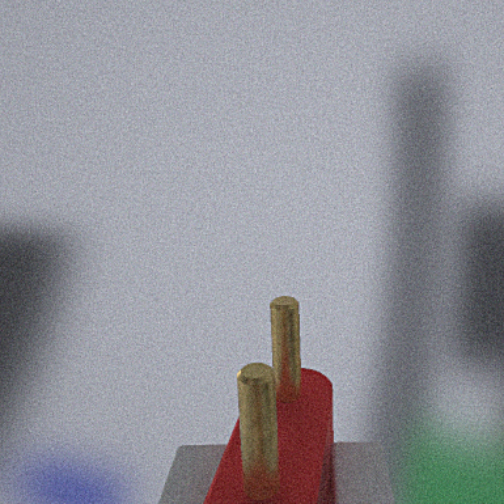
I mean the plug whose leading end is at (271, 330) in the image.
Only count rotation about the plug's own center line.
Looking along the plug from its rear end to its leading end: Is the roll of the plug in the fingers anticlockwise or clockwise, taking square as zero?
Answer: anticlockwise

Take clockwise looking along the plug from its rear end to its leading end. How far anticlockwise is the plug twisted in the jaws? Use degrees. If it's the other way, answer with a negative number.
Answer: 8

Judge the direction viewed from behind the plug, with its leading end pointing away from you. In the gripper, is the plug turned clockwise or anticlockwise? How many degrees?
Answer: anticlockwise, 8°

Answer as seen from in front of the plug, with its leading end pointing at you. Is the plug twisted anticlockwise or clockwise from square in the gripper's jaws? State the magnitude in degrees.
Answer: clockwise, 8°
